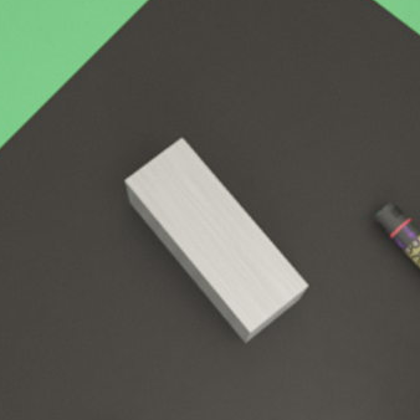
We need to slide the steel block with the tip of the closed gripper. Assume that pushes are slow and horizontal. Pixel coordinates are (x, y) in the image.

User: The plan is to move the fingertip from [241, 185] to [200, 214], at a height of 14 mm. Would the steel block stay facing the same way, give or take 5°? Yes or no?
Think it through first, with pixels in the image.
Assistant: In the image, it goes mostly left.
The center of mass is at [214, 241].
The push's line passes above the center of mass.
Pushing left, above the center of mass, turns it counterclockwise.
Answer: No
